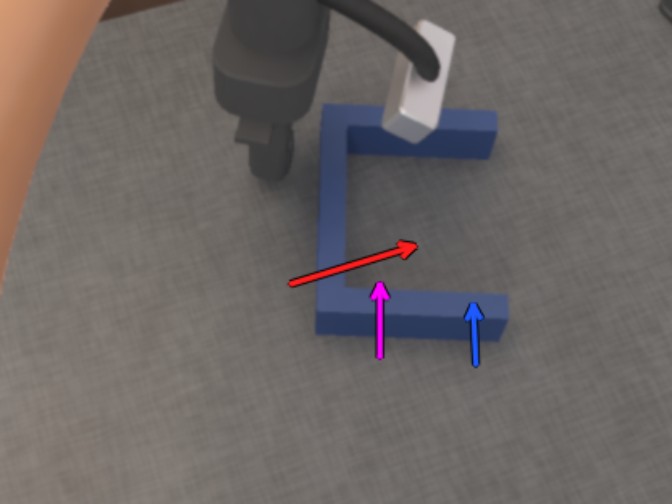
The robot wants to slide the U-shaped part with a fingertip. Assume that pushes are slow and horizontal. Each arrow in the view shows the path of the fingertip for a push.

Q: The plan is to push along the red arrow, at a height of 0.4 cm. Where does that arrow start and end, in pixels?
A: From [291, 283] to [414, 246]

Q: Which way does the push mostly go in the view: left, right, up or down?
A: right

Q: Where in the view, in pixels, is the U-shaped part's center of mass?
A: [382, 218]

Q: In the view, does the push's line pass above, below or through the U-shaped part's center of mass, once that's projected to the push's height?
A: Below it

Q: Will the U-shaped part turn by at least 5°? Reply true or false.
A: true
